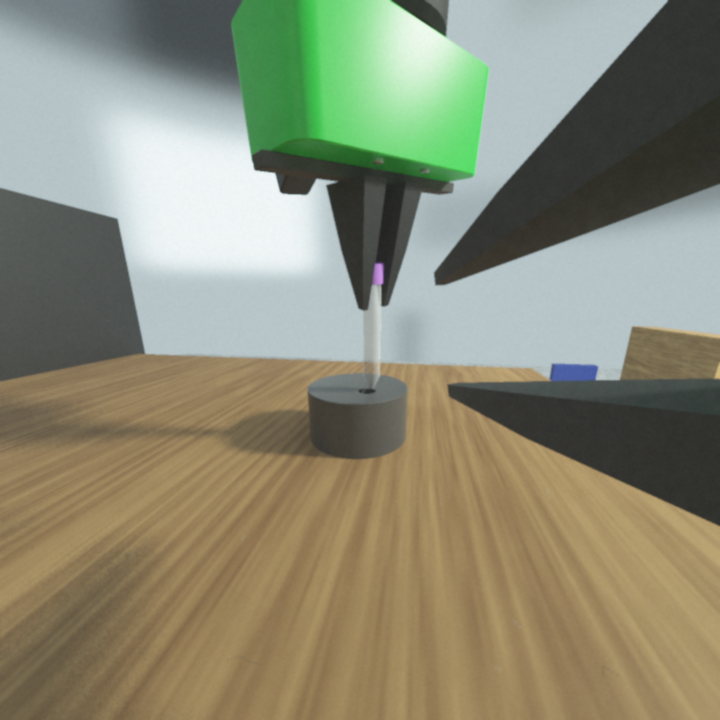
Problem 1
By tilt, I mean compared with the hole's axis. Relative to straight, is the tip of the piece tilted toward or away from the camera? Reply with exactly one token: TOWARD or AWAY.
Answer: AWAY
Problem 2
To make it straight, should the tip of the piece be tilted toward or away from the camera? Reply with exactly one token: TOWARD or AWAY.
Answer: TOWARD
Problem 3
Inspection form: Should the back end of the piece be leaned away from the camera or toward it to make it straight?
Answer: The back end should be leaned 11° away from the camera.
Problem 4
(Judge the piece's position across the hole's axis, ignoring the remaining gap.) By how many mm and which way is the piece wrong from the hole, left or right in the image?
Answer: 3.4 mm right
